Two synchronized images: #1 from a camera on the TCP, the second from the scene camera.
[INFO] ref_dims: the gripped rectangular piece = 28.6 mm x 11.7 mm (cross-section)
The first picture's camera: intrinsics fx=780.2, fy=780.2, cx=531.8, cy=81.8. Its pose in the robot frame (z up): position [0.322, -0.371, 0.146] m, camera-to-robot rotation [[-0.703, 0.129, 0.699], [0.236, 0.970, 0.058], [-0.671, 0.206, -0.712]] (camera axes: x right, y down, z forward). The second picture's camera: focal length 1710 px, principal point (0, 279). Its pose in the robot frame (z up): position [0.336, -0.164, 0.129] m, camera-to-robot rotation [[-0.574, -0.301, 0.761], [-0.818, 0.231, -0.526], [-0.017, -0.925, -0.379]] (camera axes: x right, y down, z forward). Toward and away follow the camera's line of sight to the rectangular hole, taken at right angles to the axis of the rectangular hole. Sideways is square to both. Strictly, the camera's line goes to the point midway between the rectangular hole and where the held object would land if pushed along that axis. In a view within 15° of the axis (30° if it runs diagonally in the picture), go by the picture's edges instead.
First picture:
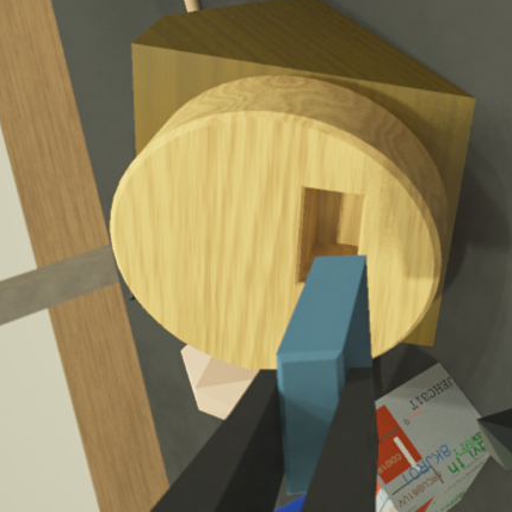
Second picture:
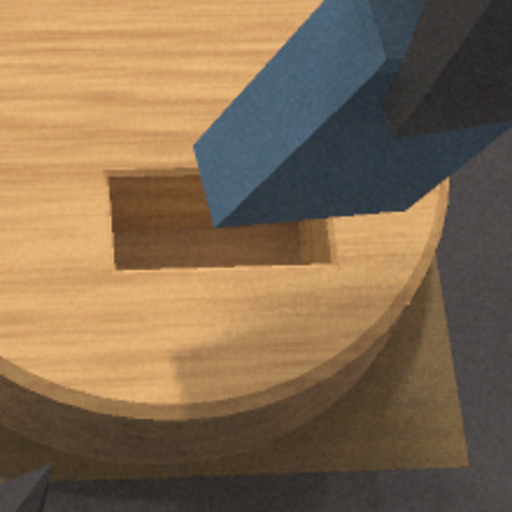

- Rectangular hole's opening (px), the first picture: (329, 241)
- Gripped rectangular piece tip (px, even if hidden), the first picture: (345, 310)
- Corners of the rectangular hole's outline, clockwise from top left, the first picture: (304, 188), (363, 197), (353, 291), (297, 283)
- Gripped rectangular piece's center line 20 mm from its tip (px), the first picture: (333, 354)
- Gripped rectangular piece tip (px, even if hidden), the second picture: (296, 182)
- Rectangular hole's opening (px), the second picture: (219, 217)
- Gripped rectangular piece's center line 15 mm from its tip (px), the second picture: (350, 133)
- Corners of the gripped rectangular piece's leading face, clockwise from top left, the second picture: (199, 156), (373, 143), (392, 207), (216, 223)
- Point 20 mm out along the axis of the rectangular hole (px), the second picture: (238, 154)
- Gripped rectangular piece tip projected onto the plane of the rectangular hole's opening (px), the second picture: (261, 277)
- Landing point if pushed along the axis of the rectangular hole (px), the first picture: (368, 231)
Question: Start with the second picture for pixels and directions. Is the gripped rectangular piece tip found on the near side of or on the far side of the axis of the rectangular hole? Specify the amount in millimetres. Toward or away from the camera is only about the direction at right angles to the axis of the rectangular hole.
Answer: Near side, 7 mm
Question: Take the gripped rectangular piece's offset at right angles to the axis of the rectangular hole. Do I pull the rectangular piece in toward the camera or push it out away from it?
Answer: Push it out away from the camera, 7 mm.
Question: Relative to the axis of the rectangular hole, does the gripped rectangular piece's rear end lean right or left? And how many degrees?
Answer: Right, 15.6 degrees
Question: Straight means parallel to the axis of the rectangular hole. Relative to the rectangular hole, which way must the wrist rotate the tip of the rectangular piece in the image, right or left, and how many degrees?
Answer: Right, 15.6 degrees
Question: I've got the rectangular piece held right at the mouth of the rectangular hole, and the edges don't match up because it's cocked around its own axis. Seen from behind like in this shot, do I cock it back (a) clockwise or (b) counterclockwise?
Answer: a
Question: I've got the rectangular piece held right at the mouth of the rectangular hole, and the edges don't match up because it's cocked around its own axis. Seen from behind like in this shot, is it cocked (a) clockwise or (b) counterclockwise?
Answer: b
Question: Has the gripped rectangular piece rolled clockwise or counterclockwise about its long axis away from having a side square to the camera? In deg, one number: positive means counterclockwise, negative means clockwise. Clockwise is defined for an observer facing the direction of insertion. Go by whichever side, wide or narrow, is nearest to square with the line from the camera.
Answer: -32.8
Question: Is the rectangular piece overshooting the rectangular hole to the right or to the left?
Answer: right
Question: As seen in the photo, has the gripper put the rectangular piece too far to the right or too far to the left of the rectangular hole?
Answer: It has put it too far to the right.
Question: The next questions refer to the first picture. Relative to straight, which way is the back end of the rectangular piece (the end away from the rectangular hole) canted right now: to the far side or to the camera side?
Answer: Camera side
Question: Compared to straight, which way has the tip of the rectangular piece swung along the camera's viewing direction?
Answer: Away from the camera
